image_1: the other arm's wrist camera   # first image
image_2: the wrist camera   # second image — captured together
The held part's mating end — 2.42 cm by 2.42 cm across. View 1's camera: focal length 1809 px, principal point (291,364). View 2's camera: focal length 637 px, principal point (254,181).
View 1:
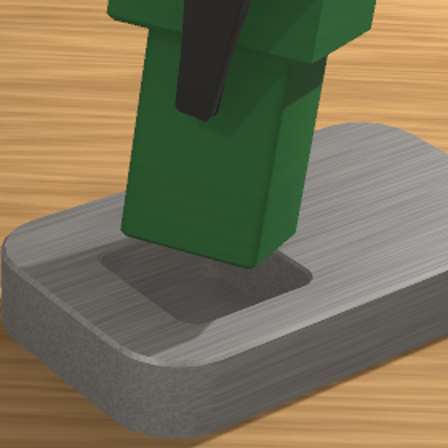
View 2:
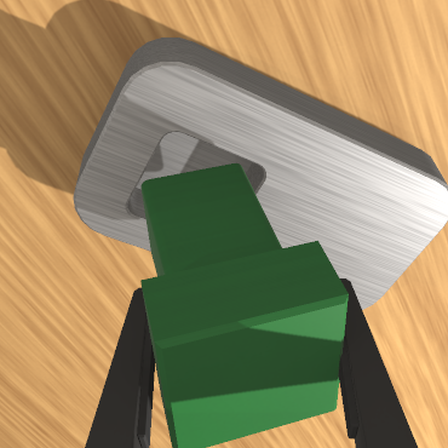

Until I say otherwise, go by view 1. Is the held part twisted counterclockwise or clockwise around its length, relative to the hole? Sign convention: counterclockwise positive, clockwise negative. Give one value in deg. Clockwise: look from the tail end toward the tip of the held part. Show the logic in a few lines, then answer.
Across its tip, its midline runs from (147,217) to (272,251)
Matched to the hole, that would run from (168,211) to (252,258)
So it's rolled about 30° counterclockwise
Final answer: 30
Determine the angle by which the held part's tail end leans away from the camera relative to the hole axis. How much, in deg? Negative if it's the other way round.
10
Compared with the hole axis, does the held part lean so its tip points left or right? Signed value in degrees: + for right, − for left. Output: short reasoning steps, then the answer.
Tip at (209,234)
30 mm back along its center line: (237,62)
If it were straight, that would be at (218,71)
The difference has a component of 18.8 px right
At about 6.19 px/mm, that's 18.8 / 6.19 = 3.0 mm
Its tail end leans asin(3.0 / 30) = 6° that way, so its tip points left
Final answer: -6
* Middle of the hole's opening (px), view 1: (205,266)
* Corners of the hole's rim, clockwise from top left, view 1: (92,255), (218,212), (318,278), (190,326)
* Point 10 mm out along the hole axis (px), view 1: (208,215)
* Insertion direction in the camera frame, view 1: [-0.07, 0.83, 0.55]
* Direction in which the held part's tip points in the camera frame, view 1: [-0.17, 0.91, 0.38]
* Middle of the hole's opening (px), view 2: (195,191)
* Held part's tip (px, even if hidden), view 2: (195,209)
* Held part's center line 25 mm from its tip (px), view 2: (220,280)
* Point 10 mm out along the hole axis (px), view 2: (196,216)
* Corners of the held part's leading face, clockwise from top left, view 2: (142,181), (238,163), (241,234), (153,253)
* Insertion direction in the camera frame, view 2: [-0.09, -0.57, 0.82]
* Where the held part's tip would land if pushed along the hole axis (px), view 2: (194,193)
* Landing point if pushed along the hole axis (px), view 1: (207,268)
